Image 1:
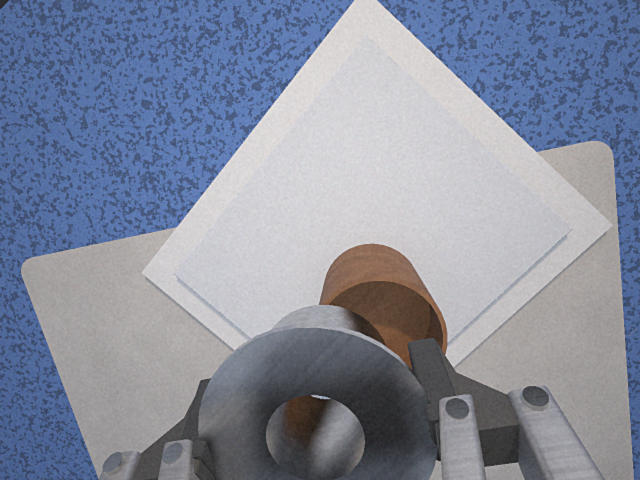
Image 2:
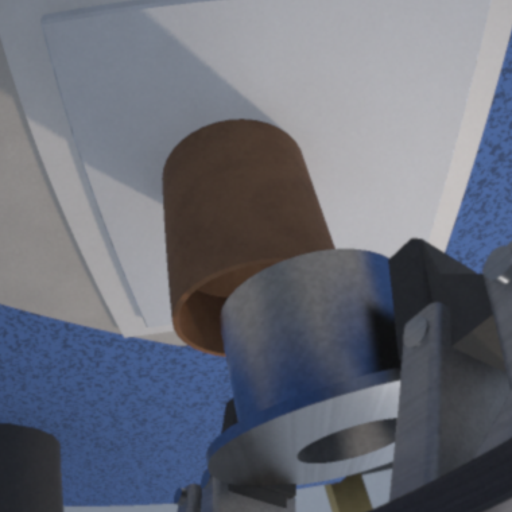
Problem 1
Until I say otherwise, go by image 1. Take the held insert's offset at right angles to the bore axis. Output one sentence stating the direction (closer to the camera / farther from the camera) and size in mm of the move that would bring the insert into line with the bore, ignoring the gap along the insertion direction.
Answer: Move it 3.9 mm closer to the camera.

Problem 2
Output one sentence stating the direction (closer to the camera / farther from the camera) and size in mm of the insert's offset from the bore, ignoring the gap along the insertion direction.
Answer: The insert is 3.9 mm farther from the camera.

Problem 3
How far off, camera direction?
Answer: 3.9 mm too far from the camera.

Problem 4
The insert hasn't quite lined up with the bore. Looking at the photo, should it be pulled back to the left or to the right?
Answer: It should be pulled back to the right.

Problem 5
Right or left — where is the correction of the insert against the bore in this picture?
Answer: Right

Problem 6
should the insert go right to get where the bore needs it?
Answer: yes
